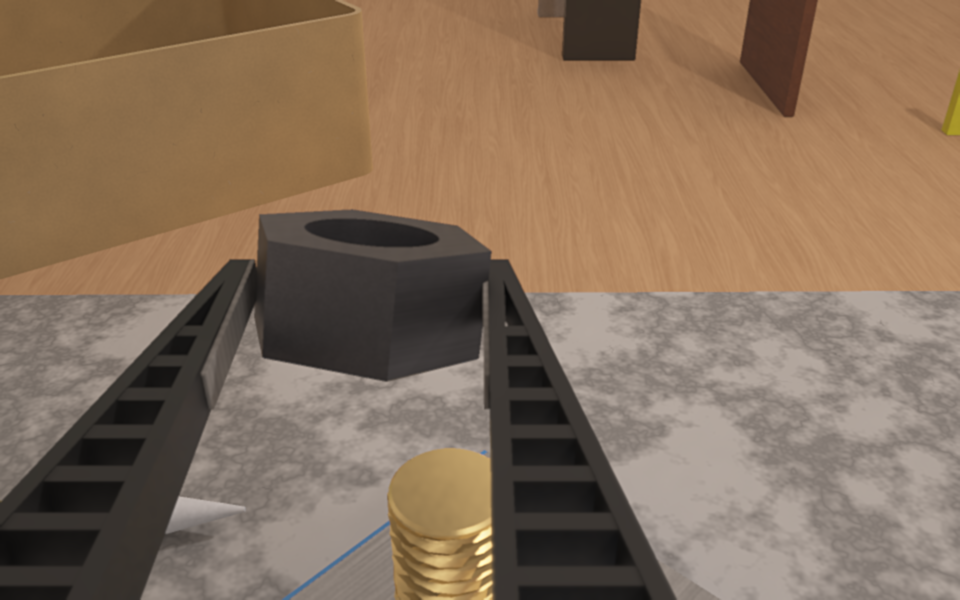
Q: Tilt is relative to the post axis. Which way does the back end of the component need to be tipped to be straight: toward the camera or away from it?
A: The back end needs to be tipped toward the camera.
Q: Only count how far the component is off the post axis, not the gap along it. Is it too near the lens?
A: No
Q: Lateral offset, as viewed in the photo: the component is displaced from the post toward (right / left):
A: Left
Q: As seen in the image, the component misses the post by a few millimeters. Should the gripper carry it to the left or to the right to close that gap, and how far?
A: To the right, 11.9 mm
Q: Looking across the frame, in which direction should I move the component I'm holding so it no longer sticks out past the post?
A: To the right.
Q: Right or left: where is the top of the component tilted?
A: right
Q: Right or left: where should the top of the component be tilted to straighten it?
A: left
